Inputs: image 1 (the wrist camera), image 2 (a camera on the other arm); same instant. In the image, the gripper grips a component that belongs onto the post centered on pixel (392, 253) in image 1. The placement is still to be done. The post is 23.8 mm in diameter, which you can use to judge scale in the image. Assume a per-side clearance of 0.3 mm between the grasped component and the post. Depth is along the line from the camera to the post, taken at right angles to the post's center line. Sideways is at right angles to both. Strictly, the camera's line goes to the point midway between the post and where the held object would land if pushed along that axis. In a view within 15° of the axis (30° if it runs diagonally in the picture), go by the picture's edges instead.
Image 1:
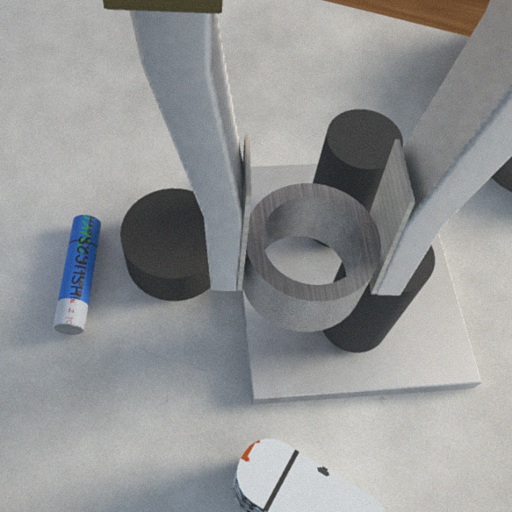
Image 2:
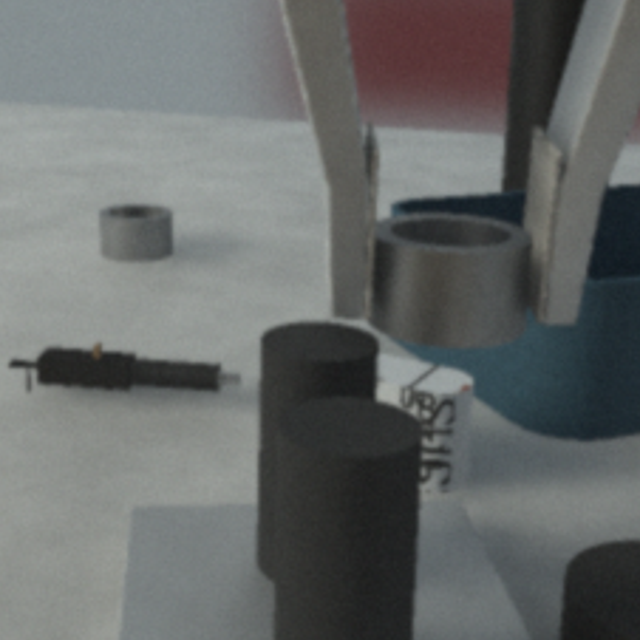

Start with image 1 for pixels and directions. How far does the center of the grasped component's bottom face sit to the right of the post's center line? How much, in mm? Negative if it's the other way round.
-19.9
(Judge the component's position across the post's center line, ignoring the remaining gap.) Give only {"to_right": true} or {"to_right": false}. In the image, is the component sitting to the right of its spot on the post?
{"to_right": false}
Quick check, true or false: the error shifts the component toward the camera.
True
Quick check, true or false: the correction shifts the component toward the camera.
False
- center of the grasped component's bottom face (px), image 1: (301, 275)
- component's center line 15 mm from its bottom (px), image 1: (310, 247)
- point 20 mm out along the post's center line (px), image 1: (415, 214)
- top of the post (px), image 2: (319, 340)
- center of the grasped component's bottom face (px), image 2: (444, 321)
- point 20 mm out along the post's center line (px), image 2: (322, 243)
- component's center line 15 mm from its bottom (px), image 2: (448, 251)
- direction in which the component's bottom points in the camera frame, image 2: [-0.02, 0.98, 0.20]
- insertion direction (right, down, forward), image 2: [-0.02, 0.98, 0.20]
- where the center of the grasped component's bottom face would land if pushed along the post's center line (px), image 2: (444, 329)
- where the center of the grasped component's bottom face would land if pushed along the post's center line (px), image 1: (300, 278)
